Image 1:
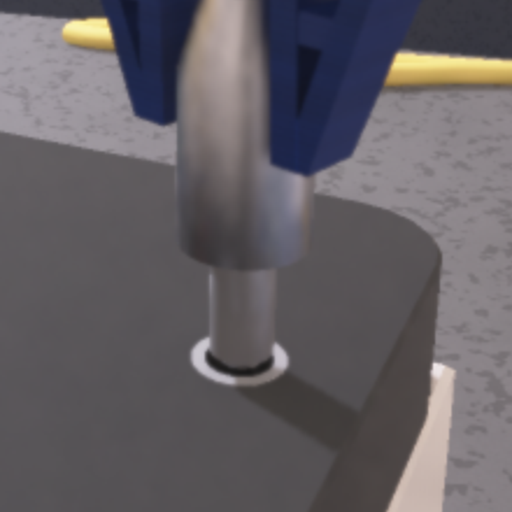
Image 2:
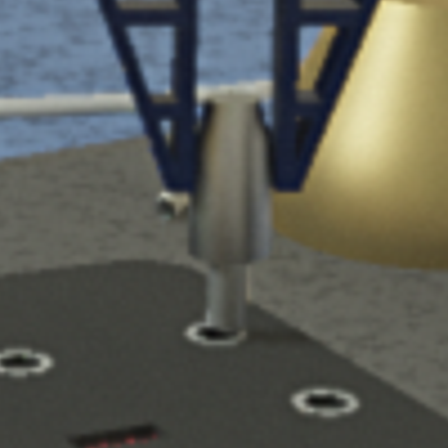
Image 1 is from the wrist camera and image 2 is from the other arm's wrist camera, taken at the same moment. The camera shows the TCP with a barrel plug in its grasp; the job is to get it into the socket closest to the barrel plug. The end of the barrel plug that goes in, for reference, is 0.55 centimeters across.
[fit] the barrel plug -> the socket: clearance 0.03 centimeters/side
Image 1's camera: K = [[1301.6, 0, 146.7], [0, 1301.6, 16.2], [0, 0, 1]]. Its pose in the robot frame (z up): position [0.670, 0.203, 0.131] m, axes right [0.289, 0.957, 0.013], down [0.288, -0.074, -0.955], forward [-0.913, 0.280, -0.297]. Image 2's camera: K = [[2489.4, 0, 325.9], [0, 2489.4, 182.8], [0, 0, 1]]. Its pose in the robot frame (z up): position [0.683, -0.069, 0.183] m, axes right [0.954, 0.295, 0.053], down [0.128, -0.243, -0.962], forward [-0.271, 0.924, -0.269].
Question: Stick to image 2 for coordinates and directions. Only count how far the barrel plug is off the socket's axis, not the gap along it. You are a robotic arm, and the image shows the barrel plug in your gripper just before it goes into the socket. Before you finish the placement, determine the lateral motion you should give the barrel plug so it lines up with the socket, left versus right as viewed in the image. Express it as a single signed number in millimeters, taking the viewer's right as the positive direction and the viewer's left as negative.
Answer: -1.4 mm
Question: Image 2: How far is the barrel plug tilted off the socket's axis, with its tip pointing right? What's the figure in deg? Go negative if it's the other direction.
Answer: 1
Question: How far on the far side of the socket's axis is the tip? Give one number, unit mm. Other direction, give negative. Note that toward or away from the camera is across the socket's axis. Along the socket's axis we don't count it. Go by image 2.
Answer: -1.0
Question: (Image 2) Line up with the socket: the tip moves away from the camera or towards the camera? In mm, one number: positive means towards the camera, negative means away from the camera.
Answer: -1.0
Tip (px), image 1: x=241, y=356
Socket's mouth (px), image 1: x=239, y=358
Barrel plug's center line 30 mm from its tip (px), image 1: x=249, y=18
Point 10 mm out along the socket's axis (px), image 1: x=243, y=254
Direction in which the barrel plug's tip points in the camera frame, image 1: [0.00, 0.96, 0.29]
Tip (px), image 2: x=226, y=327
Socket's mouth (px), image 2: x=216, y=333
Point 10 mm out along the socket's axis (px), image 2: x=219, y=264
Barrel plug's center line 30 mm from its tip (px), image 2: x=232, y=117
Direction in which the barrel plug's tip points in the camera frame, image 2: [-0.04, 0.96, 0.27]
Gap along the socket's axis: 1.3 mm
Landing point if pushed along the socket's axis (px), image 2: x=226, y=336
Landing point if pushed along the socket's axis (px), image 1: x=240, y=369
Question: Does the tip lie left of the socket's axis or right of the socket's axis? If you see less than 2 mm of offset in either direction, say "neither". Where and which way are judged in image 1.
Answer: neither
